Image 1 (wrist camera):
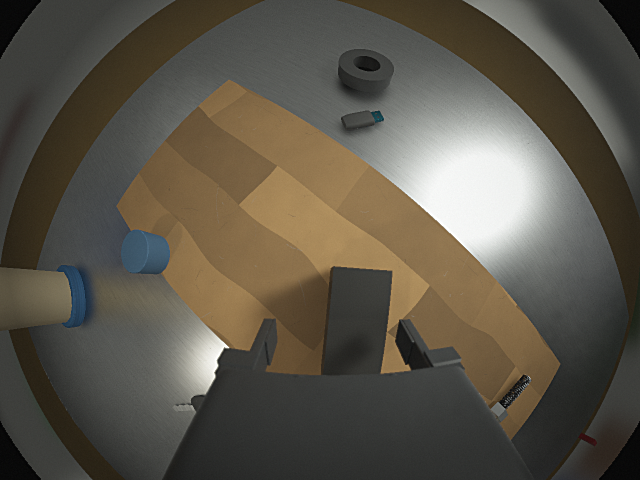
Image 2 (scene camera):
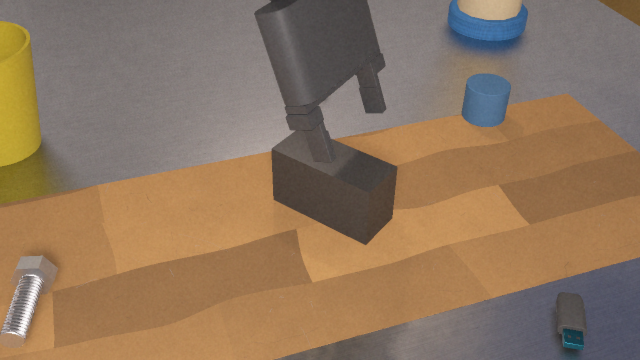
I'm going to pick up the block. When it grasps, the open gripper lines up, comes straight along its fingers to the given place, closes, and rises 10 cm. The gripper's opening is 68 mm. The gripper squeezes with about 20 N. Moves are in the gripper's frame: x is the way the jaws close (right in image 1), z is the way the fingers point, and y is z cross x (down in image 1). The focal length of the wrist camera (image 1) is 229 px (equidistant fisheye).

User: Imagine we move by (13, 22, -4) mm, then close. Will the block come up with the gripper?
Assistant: No
